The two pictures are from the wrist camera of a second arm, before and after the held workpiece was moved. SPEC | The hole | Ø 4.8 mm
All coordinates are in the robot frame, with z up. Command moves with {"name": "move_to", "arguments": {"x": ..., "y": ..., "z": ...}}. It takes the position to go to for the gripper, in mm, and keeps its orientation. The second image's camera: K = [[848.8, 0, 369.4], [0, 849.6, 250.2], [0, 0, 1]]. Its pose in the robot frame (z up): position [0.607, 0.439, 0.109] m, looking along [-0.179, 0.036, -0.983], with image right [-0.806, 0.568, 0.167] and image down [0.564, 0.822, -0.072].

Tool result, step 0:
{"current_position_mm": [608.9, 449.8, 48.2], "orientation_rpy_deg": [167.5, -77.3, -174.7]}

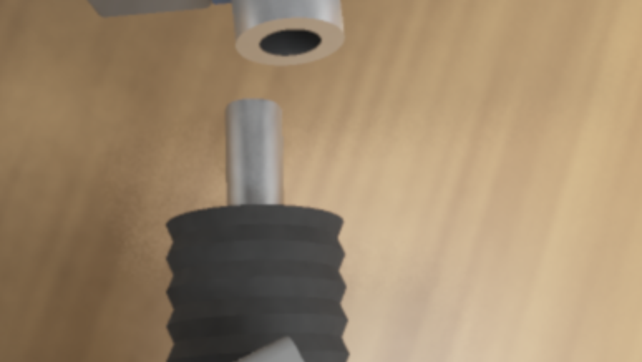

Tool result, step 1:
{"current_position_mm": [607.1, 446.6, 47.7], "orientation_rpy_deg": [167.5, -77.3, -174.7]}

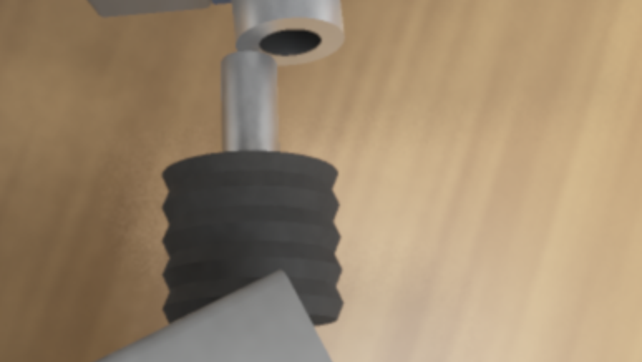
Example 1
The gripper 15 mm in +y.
{"name": "move_to", "arguments": {"x": 607.1, "y": 461.6, "z": 47.7}}
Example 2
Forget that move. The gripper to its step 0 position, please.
{"name": "move_to", "arguments": {"x": 608.9, "y": 449.8, "z": 48.2}}
